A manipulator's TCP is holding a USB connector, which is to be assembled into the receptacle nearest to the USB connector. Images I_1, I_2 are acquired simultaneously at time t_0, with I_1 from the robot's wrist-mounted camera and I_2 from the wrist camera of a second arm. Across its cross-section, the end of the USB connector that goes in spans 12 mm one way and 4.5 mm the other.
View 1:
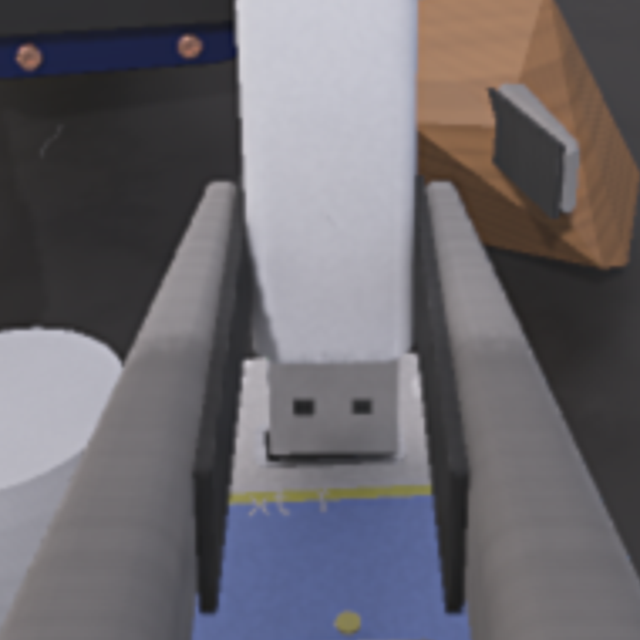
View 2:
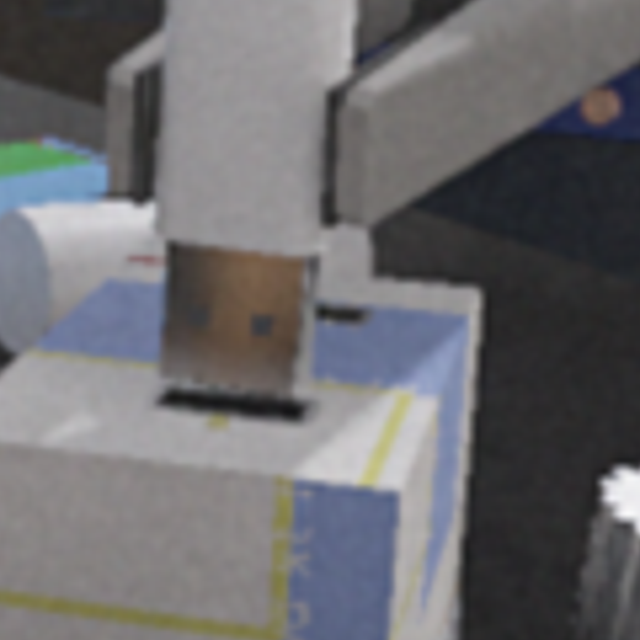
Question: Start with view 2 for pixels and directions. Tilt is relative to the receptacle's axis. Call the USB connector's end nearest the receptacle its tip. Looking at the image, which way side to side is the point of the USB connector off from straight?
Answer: Left
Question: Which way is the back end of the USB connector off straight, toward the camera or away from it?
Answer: Away from the camera, by 4°.
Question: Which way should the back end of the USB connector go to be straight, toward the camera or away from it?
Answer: Toward the camera, by 4°.
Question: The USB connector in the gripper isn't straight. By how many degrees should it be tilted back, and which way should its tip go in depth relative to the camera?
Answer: 4°, tip away from the camera
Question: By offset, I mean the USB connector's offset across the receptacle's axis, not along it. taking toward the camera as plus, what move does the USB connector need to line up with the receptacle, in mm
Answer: +1.4 mm
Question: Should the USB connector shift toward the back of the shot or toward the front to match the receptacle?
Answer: Toward the front
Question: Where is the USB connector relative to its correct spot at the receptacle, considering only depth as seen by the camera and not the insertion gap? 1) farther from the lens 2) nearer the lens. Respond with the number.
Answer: 1
